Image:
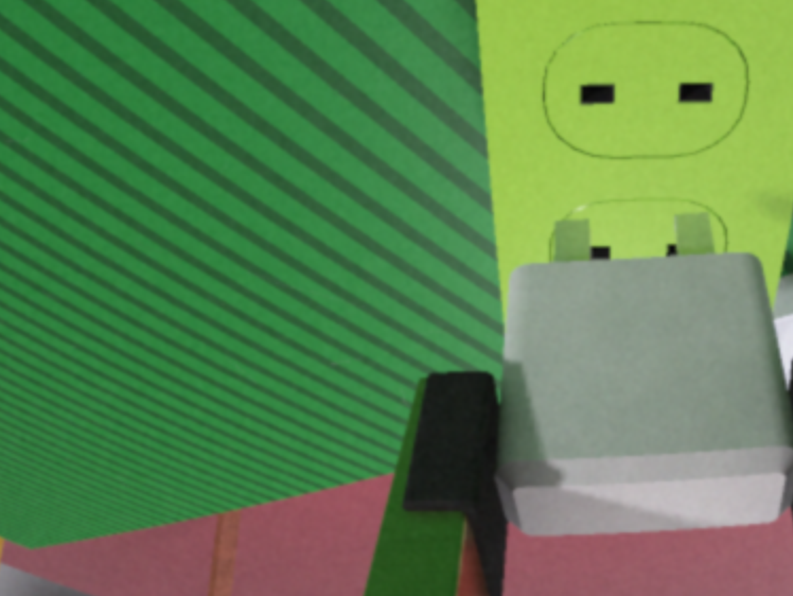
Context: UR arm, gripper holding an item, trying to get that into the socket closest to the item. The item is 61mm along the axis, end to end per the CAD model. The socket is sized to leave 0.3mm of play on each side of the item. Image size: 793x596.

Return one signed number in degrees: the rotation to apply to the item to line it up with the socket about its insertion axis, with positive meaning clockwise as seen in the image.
4
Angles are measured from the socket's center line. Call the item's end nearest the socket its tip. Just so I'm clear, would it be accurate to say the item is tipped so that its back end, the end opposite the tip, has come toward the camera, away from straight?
Yes
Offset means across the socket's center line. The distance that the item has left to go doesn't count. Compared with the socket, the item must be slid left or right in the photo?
Right
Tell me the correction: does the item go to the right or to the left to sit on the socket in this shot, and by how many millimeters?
To the right, 6.3 millimeters
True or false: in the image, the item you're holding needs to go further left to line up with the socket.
False
